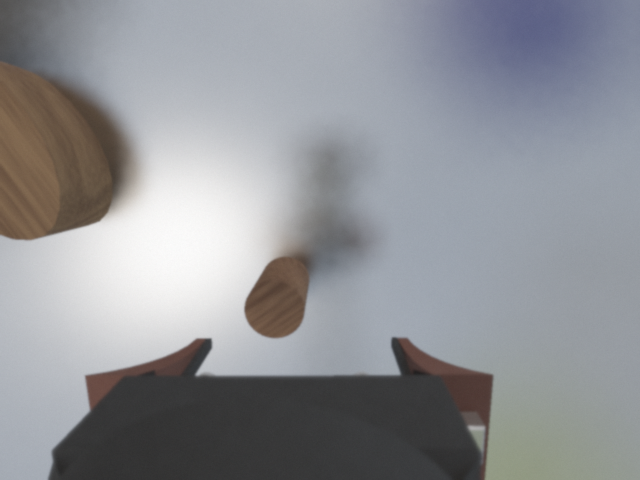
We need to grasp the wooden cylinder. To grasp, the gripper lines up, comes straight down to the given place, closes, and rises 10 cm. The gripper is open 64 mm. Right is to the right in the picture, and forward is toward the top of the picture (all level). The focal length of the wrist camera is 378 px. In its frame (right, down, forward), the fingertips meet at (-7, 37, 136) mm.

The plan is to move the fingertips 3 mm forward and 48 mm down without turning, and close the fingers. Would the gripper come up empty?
No.
